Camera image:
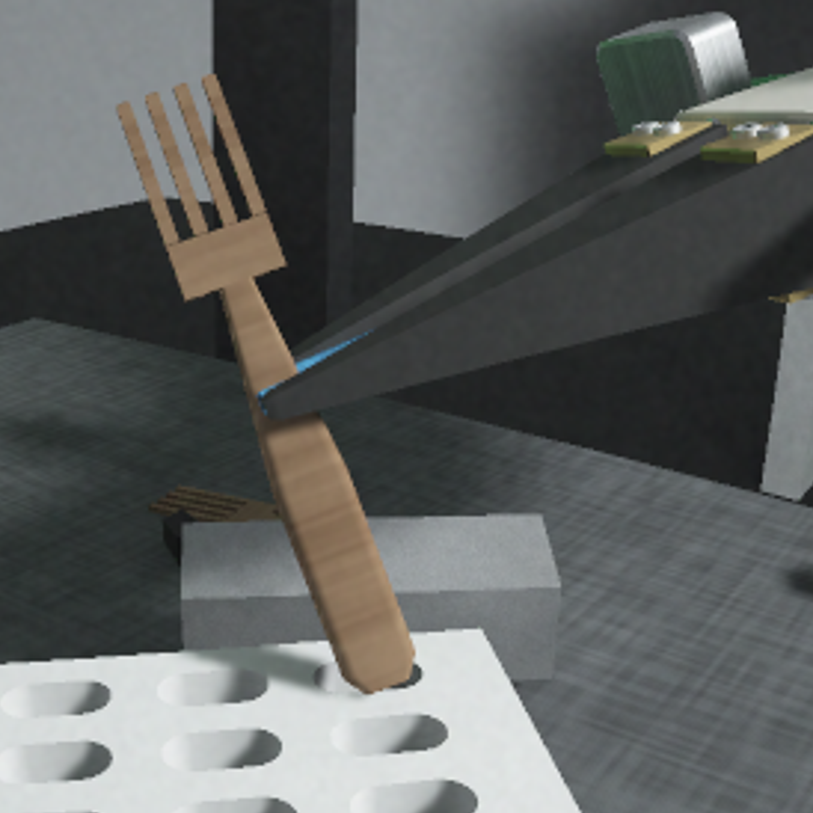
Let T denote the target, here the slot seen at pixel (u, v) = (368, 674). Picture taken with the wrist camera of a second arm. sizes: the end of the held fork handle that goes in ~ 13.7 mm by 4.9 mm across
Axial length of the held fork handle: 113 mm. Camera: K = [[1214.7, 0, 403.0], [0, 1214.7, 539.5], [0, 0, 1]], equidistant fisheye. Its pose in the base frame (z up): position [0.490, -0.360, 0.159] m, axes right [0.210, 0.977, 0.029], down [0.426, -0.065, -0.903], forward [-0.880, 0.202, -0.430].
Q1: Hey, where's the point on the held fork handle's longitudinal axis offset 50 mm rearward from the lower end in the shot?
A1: (285,416)

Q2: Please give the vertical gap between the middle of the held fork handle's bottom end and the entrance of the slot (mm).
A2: 2 mm

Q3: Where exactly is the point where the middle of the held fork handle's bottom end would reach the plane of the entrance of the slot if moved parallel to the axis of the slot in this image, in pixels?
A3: (387,694)

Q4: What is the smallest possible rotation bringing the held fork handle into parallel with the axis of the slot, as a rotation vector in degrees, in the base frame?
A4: [-18, 24, 0]

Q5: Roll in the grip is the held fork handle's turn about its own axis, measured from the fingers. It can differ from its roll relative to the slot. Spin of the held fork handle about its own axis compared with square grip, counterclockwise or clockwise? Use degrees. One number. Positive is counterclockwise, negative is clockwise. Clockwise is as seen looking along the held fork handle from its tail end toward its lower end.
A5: -4

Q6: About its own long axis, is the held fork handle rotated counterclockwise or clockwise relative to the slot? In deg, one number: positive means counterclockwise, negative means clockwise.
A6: 3

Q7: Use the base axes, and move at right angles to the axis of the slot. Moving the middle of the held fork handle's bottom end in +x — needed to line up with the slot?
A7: no

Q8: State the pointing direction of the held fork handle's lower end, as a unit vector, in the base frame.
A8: [0.41, 0.30, -0.86]

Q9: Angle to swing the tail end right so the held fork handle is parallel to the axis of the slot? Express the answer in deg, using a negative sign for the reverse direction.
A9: 22

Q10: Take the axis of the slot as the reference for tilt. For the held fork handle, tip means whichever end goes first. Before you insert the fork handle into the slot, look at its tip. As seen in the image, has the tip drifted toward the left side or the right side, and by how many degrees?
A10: The right side, 22 degrees

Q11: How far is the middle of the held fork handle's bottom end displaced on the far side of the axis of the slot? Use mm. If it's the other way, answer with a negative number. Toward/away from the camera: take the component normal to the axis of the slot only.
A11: -6

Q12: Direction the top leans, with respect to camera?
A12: Away from the camera.

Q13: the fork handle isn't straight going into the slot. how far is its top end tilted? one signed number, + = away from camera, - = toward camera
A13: +21°

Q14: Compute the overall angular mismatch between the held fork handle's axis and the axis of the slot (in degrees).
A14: 30°
